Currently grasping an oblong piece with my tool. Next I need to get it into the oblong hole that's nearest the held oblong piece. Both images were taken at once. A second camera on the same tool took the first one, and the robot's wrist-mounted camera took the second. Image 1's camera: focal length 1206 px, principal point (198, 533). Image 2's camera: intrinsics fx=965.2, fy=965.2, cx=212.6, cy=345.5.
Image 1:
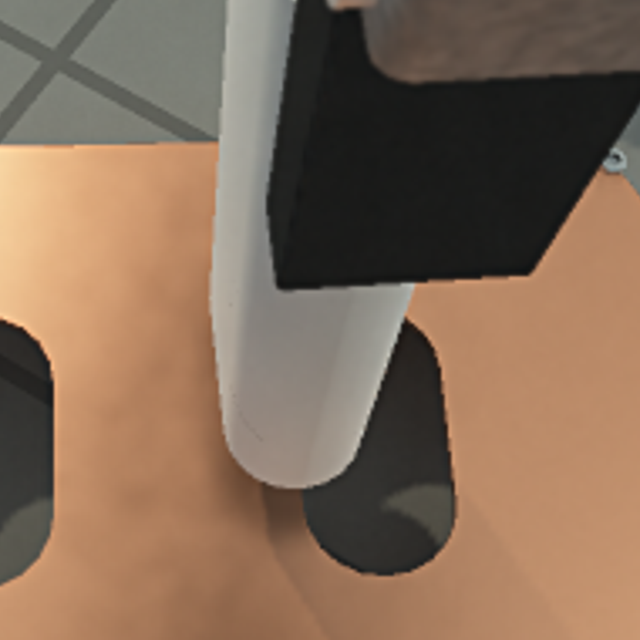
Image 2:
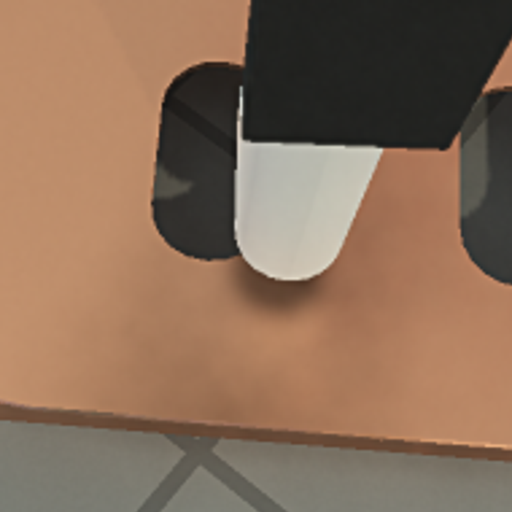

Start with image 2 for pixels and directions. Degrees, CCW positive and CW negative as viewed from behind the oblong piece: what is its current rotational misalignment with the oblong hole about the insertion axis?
2.6°
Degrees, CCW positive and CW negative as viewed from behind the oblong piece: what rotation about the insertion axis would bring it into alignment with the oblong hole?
-2.6°
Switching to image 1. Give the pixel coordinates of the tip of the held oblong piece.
(283, 359)
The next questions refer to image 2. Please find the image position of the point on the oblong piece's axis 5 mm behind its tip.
(293, 161)
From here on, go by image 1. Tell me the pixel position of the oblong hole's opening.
(373, 436)
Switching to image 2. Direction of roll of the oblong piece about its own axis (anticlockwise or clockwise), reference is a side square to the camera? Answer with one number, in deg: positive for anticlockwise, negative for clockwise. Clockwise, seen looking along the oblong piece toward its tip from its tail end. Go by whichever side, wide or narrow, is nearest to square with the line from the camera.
+12.0
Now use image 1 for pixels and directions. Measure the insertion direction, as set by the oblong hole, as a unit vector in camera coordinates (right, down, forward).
[-0.03, 0.32, 0.95]
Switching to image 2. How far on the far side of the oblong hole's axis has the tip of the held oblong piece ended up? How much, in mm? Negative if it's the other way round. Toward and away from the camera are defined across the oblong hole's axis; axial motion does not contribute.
-6
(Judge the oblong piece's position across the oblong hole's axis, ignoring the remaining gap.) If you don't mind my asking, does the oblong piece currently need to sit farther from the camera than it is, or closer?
farther
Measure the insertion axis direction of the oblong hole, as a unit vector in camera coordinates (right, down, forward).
[-0.04, 0.32, 0.95]
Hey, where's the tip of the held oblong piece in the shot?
(289, 175)
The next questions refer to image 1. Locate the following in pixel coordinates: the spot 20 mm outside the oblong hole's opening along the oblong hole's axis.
(400, 370)
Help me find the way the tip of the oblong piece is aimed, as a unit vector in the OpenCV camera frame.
[-0.02, 0.36, 0.93]
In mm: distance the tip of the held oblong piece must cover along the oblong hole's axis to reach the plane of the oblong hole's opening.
9 mm
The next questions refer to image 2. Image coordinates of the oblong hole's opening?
(215, 157)
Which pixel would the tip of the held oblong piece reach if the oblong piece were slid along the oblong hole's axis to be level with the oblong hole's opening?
(283, 201)
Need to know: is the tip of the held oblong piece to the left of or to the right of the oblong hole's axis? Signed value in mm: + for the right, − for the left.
+13
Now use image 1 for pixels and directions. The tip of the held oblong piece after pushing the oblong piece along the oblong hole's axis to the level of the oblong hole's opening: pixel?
(277, 389)
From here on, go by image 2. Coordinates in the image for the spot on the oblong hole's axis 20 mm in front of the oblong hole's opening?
(220, 93)
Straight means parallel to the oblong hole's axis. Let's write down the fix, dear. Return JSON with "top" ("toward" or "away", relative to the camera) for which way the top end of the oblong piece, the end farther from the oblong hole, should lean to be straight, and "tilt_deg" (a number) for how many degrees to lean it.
{"top": "away", "tilt_deg": 2.4}
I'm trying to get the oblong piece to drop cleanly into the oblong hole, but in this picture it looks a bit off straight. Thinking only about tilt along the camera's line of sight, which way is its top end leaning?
Toward the camera
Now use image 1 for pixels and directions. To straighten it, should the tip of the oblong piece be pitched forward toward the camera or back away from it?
The tip should be pitched back away from the camera.
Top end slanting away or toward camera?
away
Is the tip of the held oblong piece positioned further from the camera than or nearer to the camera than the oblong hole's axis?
further
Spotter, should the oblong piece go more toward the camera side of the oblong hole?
Yes
